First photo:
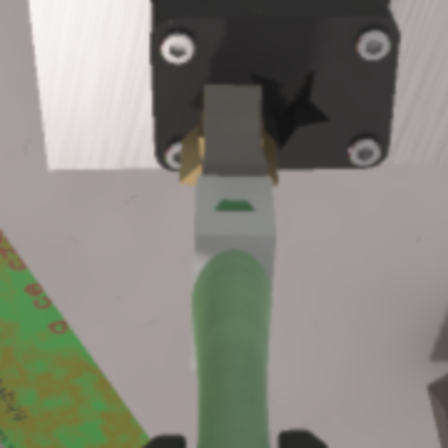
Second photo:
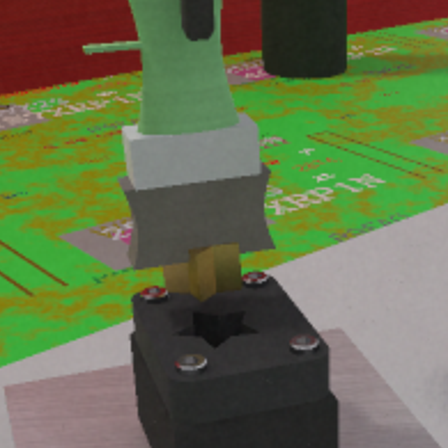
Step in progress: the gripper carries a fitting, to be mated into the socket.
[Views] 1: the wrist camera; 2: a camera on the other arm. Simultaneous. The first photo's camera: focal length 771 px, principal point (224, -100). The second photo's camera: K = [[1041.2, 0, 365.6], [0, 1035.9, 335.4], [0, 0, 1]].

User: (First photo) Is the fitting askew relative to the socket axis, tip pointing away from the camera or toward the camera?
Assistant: Toward

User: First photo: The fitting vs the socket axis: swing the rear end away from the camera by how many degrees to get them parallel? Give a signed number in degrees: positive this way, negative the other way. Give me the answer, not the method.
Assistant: -2
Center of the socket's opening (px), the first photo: (281, 108)

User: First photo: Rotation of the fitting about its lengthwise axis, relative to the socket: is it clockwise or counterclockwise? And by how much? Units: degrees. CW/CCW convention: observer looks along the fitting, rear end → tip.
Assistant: 2° clockwise
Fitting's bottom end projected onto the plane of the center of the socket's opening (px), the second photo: (206, 308)
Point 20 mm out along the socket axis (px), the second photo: (212, 247)
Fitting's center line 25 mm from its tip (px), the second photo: (195, 185)
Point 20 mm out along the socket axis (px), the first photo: (292, 180)
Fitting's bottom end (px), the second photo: (205, 286)
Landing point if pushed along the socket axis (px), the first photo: (228, 107)
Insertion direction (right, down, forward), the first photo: [-0.02, -0.38, 0.92]
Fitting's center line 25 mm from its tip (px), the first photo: (230, 230)

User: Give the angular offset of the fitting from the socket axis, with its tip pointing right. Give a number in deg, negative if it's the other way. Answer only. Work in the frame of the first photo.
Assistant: 1
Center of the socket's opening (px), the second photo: (217, 327)

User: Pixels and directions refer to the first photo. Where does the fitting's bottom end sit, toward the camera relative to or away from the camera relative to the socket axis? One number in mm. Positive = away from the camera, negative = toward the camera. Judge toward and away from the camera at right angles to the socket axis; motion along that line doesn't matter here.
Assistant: -1.2
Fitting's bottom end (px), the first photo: (228, 126)
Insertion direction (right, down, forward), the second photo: [-0.01, 0.89, 0.47]

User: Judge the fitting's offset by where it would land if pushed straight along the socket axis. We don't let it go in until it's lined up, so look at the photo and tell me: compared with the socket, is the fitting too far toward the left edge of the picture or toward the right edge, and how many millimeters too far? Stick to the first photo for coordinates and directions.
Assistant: Toward the left edge, 10.6 mm

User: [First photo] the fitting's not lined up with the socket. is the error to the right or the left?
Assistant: to the left

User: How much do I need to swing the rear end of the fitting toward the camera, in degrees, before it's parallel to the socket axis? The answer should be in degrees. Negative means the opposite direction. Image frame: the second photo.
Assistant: 1

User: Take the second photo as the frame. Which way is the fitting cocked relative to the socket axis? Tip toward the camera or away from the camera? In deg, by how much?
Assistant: 1° toward
